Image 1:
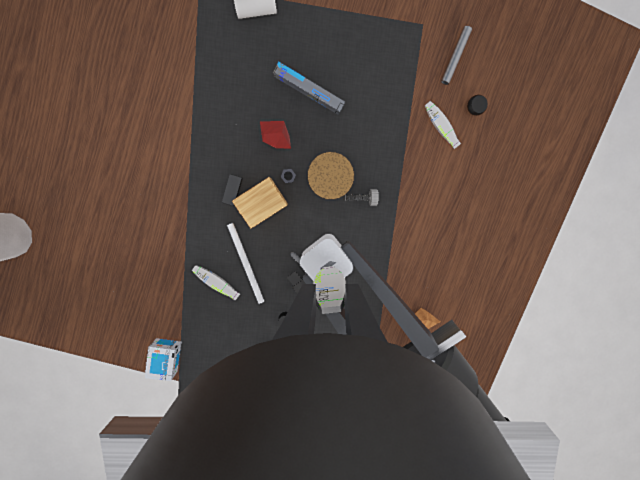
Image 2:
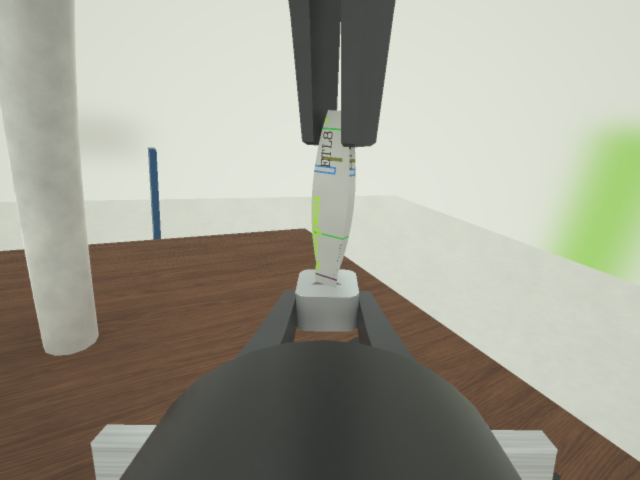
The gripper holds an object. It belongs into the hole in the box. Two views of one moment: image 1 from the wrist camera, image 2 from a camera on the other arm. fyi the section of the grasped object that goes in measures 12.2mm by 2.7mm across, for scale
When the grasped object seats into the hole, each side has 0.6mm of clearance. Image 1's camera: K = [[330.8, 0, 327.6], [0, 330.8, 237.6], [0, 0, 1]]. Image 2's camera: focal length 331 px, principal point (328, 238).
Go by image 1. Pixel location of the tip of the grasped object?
(328, 268)
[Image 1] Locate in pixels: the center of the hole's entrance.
(326, 266)
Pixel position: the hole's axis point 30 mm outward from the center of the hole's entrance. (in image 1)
(325, 280)
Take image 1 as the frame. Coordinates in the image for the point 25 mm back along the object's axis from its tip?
(329, 278)
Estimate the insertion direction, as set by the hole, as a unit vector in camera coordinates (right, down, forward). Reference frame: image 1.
[0.02, -0.20, 0.98]
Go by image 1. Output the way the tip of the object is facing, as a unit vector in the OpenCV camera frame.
[-0.01, -0.16, 0.99]
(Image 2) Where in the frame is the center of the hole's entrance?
(326, 282)
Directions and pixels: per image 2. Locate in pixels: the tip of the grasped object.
(326, 283)
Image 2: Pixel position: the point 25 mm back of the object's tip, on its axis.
(330, 234)
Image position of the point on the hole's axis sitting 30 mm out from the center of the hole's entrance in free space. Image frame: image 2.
(327, 223)
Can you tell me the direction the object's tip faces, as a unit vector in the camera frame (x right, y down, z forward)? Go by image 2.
[-0.07, 0.95, 0.30]
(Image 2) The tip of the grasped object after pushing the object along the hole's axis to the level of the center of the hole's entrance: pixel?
(326, 284)
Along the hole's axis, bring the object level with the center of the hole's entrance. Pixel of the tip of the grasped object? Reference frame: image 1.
(328, 268)
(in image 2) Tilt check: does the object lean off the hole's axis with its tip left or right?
left
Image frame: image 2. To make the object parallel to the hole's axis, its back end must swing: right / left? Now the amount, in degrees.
3.2 deg left
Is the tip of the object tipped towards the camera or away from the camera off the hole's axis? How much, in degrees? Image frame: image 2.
0.9 deg towards
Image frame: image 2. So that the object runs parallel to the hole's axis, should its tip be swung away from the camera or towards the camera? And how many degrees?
0.9 deg away
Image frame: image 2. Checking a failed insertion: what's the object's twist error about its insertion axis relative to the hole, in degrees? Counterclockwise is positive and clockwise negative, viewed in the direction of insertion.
-31.5°
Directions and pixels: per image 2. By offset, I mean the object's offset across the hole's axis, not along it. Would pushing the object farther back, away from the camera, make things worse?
No
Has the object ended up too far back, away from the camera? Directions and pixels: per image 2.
No
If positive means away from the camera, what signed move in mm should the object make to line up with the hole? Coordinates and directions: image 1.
-1.2 mm
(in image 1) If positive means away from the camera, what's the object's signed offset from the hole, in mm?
+1.2 mm
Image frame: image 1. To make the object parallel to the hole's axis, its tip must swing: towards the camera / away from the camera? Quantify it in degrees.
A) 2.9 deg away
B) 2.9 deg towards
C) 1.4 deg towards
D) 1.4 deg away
B
